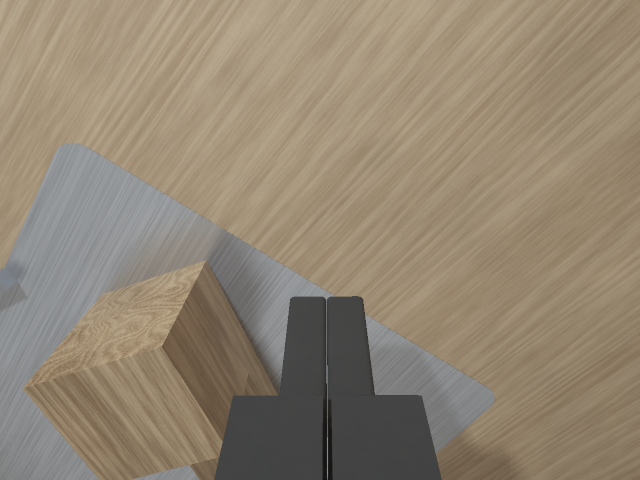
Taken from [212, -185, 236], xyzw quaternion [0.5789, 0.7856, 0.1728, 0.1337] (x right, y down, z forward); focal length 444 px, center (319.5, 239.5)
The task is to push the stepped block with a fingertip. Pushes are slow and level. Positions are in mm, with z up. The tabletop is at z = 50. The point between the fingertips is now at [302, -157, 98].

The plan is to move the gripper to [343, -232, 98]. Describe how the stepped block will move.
It slides, and turns counterclockwise by about 30° (seen from above).

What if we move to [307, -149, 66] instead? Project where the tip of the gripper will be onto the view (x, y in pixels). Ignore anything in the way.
[338, 283]

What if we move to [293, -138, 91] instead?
[379, 294]

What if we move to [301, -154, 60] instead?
[332, 262]

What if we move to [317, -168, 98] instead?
[285, 334]

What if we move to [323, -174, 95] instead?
[268, 337]

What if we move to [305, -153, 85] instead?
[332, 301]
